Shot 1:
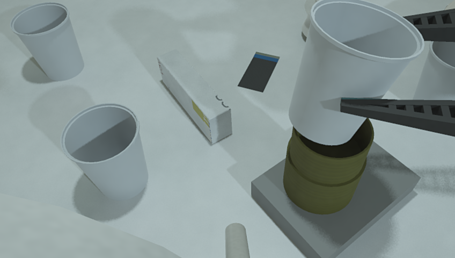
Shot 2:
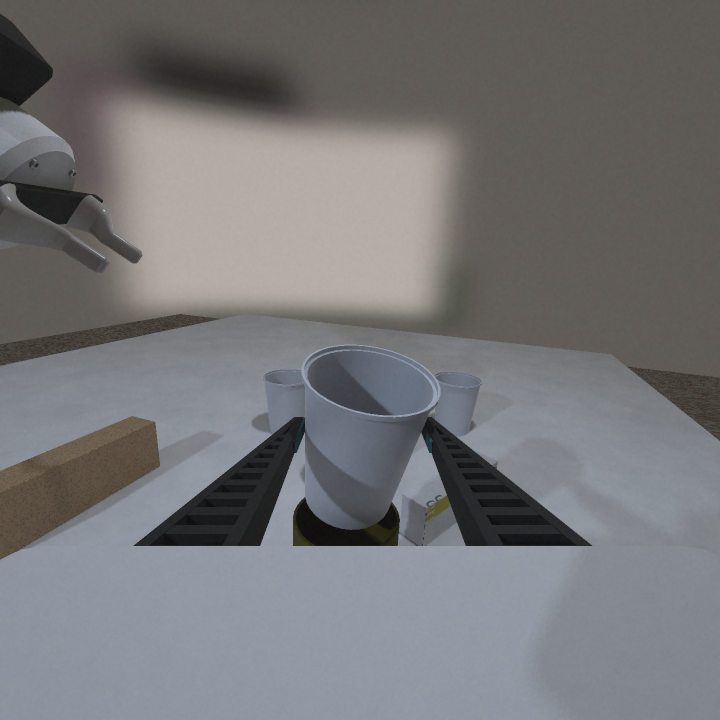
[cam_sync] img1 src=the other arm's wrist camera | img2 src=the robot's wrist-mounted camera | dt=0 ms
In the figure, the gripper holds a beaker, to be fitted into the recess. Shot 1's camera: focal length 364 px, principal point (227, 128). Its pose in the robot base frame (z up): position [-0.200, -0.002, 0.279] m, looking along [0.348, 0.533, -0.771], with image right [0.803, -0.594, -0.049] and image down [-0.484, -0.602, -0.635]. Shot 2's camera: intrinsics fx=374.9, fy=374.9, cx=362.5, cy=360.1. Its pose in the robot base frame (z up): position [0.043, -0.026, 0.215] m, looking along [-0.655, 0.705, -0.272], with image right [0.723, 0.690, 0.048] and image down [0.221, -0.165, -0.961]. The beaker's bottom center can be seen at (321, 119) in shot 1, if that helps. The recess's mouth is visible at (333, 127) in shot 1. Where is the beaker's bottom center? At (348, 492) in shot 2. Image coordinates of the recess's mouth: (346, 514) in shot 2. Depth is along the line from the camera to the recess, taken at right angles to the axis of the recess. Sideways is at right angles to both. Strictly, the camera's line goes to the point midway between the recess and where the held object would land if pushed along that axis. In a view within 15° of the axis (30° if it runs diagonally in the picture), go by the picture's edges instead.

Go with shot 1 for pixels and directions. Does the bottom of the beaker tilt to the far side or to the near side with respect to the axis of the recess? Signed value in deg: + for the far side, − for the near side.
-9
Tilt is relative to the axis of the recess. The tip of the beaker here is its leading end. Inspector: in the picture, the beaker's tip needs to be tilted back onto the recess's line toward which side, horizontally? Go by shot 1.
Right
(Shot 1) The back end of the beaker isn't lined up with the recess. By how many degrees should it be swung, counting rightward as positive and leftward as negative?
-10°
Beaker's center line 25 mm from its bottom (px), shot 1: (335, 89)
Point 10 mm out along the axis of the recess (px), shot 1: (336, 117)
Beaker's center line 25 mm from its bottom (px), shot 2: (355, 453)
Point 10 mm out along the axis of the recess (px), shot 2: (347, 496)
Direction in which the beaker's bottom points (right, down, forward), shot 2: [-0.16, 0.88, 0.45]
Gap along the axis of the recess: 6.1 mm
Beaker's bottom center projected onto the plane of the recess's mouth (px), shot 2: (347, 503)
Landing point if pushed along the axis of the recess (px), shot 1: (319, 126)
